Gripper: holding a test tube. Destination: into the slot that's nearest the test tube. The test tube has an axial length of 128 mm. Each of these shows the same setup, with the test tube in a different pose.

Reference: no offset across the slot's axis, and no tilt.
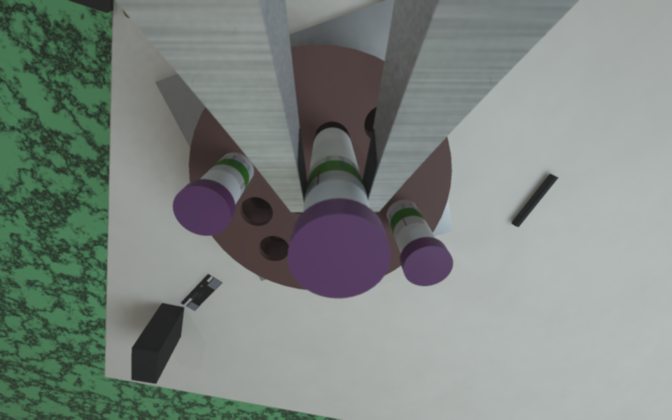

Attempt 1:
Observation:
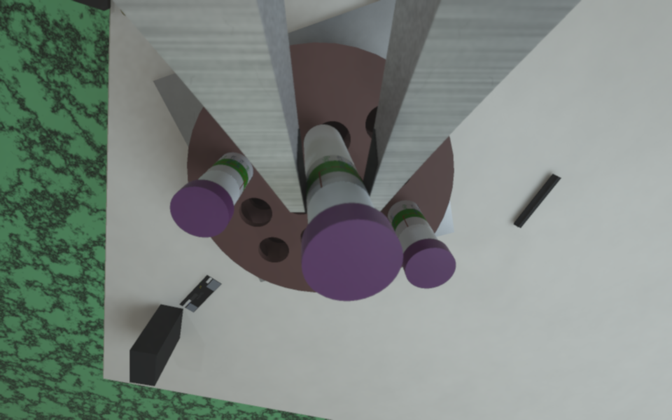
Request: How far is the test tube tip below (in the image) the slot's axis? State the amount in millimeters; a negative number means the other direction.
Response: -1.2
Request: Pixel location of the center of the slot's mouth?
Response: (332, 139)

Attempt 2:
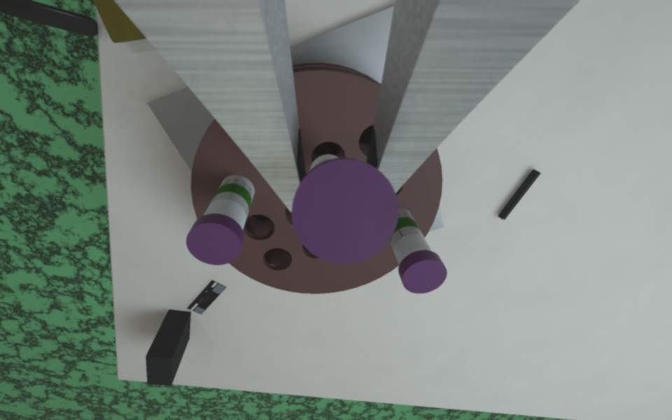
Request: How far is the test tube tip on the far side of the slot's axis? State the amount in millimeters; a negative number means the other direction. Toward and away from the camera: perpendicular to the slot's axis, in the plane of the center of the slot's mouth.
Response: 1.8
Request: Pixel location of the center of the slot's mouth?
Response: (328, 158)

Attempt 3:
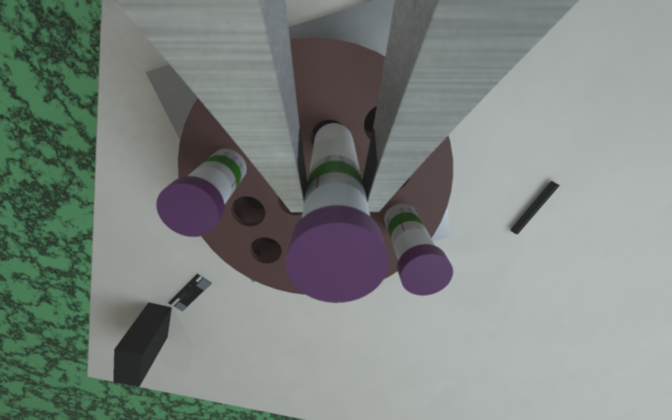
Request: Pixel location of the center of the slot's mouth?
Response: (329, 139)

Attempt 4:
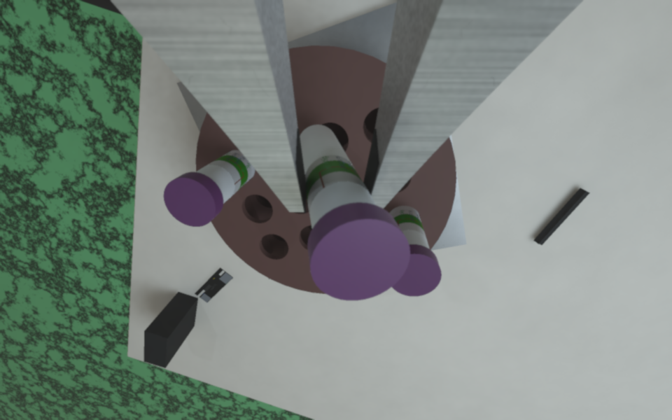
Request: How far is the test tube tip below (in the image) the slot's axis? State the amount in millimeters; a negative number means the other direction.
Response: -2.3
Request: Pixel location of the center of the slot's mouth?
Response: (330, 141)

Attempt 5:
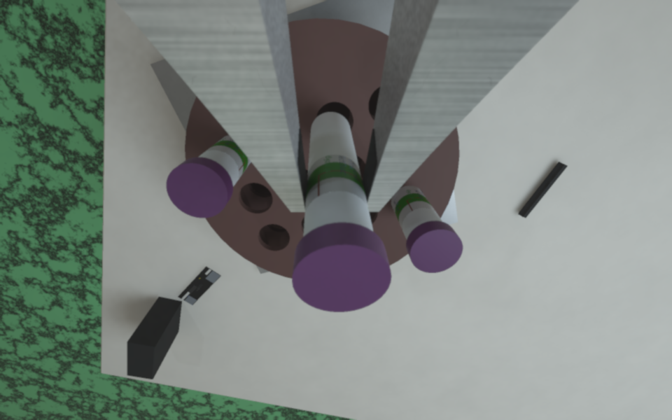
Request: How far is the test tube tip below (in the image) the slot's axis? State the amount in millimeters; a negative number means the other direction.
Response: 2.9
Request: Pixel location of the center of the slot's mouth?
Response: (334, 121)

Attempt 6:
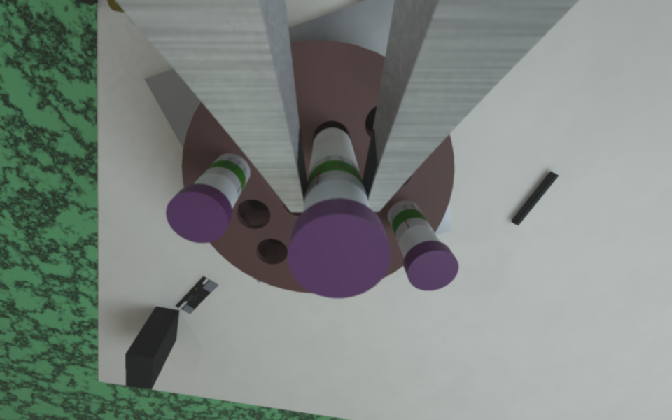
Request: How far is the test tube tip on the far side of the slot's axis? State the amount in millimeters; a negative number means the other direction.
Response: 1.9
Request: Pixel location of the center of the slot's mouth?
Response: (331, 139)

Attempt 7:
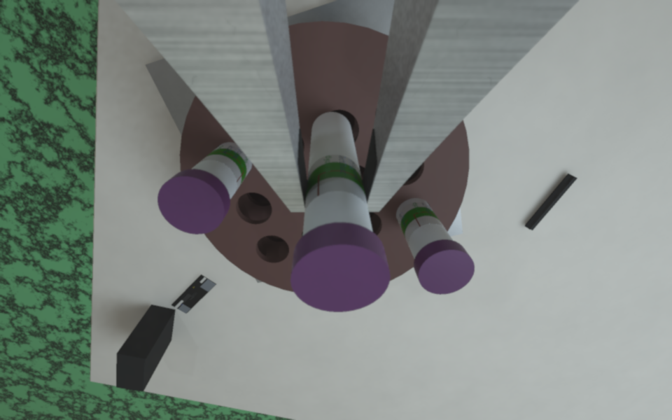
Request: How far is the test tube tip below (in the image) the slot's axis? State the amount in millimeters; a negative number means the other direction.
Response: 0.0
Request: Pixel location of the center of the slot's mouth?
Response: (339, 130)
